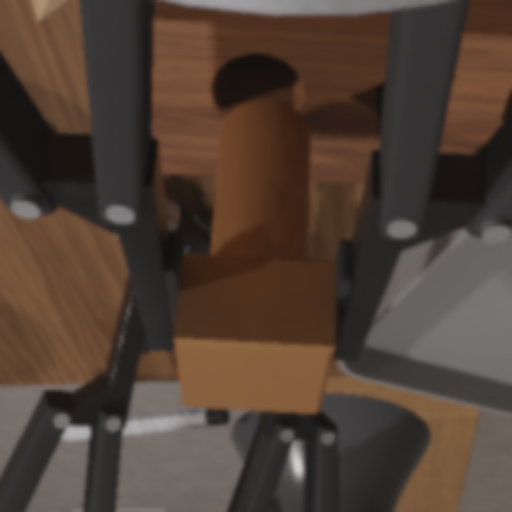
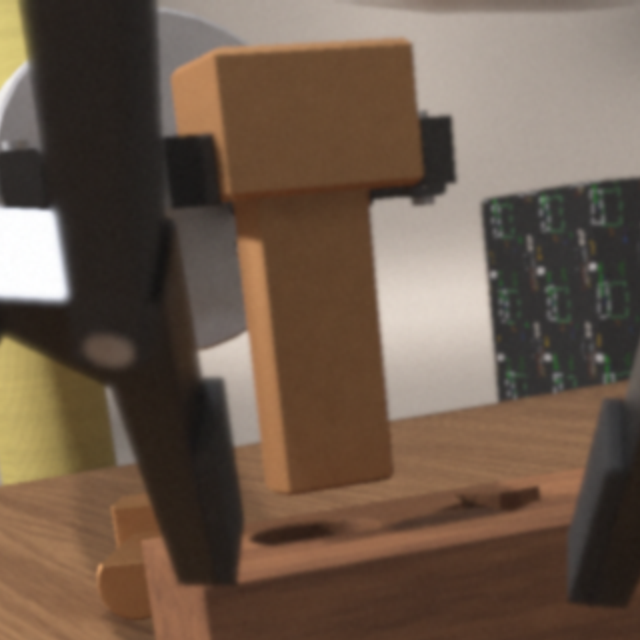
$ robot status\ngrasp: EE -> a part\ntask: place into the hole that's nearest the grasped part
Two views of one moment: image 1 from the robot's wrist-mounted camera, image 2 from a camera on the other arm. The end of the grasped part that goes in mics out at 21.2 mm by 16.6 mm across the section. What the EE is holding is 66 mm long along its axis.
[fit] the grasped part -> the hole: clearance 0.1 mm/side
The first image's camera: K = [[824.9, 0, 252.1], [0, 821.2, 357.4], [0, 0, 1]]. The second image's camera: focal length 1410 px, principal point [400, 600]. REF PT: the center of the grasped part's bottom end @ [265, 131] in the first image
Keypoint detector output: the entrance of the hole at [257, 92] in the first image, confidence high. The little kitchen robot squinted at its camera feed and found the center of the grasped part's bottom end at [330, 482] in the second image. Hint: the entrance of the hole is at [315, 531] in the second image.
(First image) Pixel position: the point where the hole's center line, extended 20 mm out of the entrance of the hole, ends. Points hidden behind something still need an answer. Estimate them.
[254, 153]
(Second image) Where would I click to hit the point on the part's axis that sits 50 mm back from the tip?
[297, 166]
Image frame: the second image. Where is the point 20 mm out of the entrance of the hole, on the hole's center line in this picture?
[300, 412]
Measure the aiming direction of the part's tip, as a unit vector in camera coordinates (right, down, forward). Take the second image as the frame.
[0.09, 0.96, 0.28]
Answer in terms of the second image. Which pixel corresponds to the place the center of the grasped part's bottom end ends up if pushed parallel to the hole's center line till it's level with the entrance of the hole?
[336, 532]
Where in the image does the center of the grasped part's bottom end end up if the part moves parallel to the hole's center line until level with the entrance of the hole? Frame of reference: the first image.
[267, 106]
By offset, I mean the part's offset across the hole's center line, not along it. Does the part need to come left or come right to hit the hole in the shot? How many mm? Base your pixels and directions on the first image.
Left, 2.4 mm
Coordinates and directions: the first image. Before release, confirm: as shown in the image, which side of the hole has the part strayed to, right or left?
Right
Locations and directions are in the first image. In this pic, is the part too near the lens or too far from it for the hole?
Too far
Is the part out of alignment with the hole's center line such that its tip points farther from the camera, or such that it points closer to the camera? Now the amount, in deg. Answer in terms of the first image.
Closer, 3 degrees
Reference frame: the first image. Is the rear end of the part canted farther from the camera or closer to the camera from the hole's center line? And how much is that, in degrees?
Farther, 3 degrees
